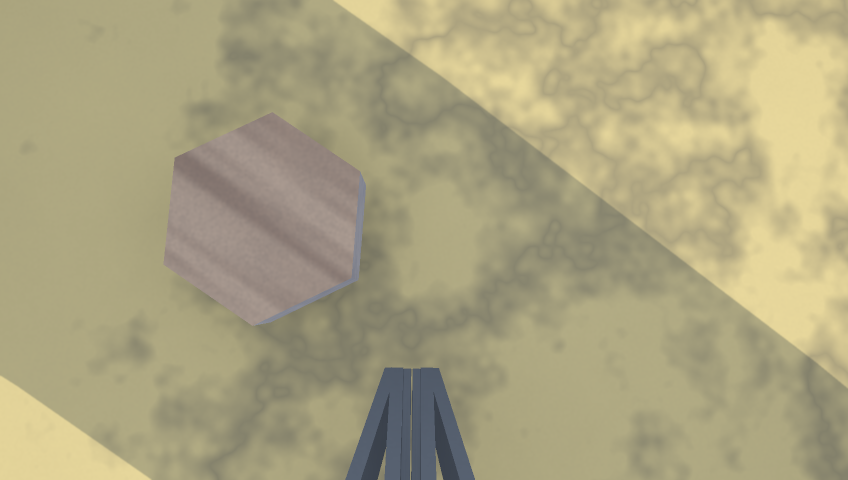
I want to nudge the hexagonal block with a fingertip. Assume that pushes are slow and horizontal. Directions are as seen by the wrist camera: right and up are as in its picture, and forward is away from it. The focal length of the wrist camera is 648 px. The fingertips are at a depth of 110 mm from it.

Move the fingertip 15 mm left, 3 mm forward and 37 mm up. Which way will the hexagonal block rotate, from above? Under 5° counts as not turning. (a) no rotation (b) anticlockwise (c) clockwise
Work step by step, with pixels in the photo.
The push goes from (411, 386) to (325, 173).
In the photo, it goes mostly up.
The center of mass is at (271, 222).
The push's line passes right of the center of mass.
Pushing up, right of the center of mass, turns it counterclockwise.
Answer: b
